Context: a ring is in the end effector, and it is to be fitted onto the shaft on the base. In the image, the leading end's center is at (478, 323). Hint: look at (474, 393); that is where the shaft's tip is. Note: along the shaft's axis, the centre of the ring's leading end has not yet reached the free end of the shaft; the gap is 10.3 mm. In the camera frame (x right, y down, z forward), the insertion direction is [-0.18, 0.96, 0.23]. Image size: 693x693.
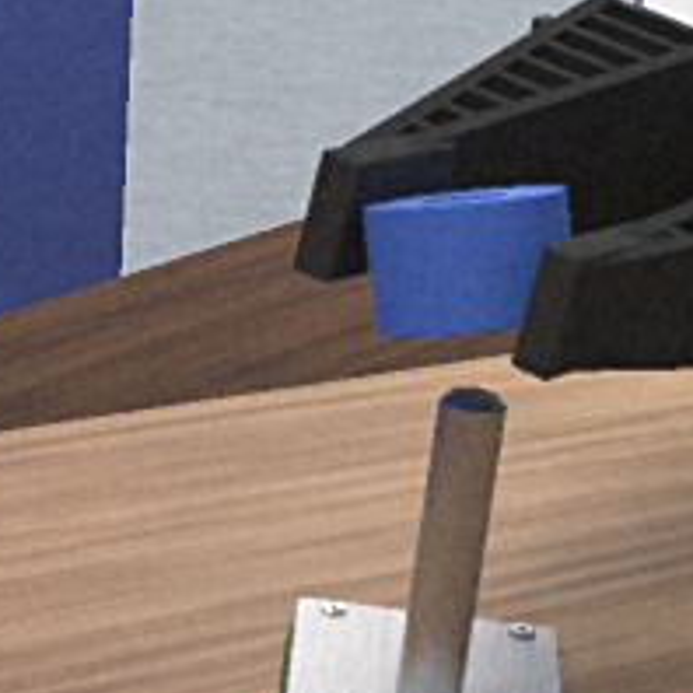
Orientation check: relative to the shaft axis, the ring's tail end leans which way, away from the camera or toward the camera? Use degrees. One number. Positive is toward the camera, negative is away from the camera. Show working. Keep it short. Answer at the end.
If it were straight, the ring would be seen about 76° from end-on
It's seen about 85° from end-on
Its tail end leans 85 - 76 = 9° away from the camera, so its leading end points toward the camera
Final answer: -9
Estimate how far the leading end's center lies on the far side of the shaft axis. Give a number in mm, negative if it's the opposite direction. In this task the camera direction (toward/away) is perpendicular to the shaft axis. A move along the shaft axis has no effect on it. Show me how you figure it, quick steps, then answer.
Leading end at (478, 323), shaft at (474, 393)
Gap along the axis ≈ 10.3 mm
Pushed straight on, it lands at (467, 392)
Its miss has a component of 0.8 px toward the camera
Scale that way ≈ 1.9 px/mm
Offset = 0.8 / 1.9 = 0.4 mm
Final answer: -0.4
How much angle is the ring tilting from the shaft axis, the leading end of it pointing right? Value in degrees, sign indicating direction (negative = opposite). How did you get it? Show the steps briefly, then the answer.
Leading end at (478, 323)
10 mm back along its center line: (470, 252)
If it were straight, that would be at (488, 254)
The difference has a component of 18.2 px left
At about 7.2 px/mm, that's 18.2 / 7.2 = 2.5 mm
Its tail end leans asin(2.5 / 10) = 14° that way, so its leading end points right
Final answer: 14
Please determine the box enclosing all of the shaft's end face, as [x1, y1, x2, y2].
[451, 386, 497, 400]
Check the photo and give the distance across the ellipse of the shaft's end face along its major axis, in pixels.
47 px
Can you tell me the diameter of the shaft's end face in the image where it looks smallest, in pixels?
13 px
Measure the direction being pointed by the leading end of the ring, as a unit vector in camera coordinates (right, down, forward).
[0.09, 0.99, 0.12]
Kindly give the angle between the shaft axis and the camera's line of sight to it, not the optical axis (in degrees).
74°
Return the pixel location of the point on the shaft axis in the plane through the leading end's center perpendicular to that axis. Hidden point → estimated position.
(485, 323)
